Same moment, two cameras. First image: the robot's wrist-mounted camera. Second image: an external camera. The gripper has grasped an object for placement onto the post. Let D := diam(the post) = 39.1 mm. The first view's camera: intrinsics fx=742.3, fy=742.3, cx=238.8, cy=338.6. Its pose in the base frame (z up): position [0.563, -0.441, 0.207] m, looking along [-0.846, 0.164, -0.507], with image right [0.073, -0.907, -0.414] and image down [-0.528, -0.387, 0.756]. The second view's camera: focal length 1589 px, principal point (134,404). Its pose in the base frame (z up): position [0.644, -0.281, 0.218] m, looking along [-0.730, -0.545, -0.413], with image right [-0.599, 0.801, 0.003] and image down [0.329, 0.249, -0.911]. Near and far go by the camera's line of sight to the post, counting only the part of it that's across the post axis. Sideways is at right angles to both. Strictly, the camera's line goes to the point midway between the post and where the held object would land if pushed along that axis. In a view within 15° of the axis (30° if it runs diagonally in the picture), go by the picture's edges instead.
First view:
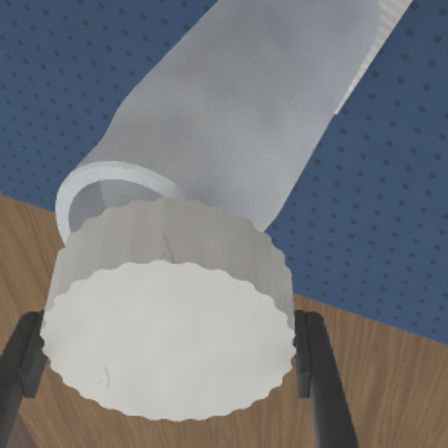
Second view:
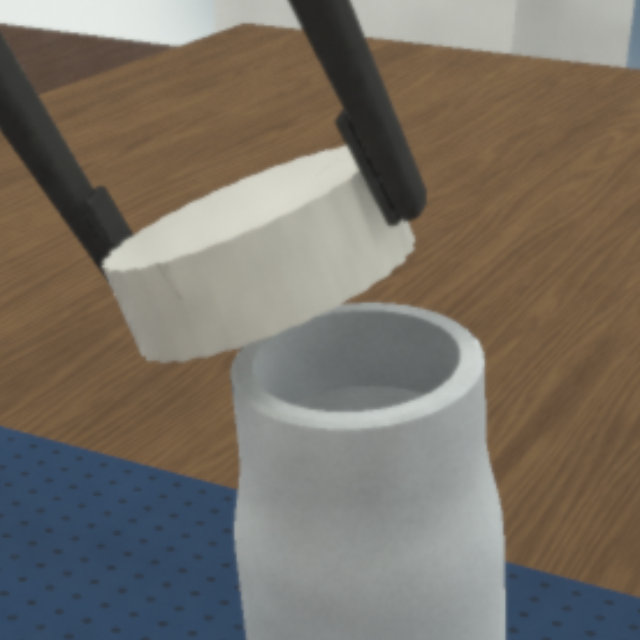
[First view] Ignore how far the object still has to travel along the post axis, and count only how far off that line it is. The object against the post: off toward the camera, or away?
toward the camera
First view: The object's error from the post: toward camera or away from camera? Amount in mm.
Toward camera, 6 mm.
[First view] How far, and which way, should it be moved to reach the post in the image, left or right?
11 mm left
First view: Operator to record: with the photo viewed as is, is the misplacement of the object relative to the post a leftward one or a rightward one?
Rightward
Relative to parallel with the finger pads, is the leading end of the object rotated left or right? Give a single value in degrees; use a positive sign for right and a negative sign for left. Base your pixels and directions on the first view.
0
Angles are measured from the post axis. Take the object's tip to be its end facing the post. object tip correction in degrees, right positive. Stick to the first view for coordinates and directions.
20
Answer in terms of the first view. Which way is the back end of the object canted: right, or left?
It's canted right.
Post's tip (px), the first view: (137,246)
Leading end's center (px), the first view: (174,290)
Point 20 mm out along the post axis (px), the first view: (91,310)
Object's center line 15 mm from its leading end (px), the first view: (169,350)
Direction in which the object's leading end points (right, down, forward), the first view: [0.00, -0.77, 0.64]
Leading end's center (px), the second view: (275,295)
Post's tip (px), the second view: (355,358)
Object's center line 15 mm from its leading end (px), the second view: (238,207)
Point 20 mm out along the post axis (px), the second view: (347,241)
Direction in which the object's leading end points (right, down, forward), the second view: [0.40, 0.88, 0.25]
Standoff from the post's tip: 0.010 m
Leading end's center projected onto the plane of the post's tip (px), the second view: (281,349)
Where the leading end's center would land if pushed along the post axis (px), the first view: (193,259)
